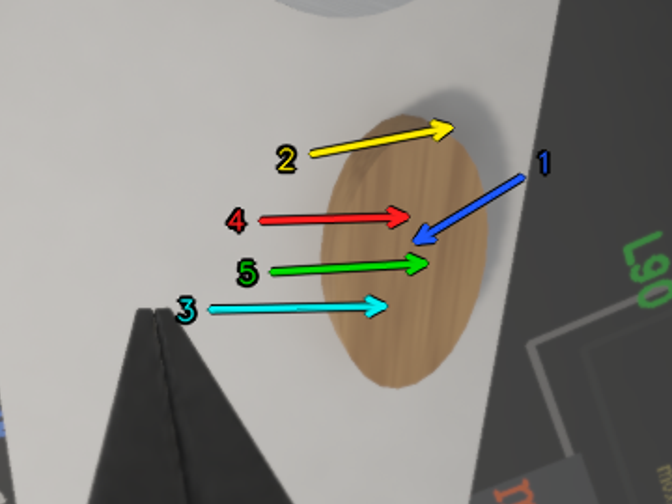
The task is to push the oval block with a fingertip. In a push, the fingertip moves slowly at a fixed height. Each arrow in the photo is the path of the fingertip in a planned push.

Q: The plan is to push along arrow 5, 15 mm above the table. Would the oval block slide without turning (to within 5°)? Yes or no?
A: Yes
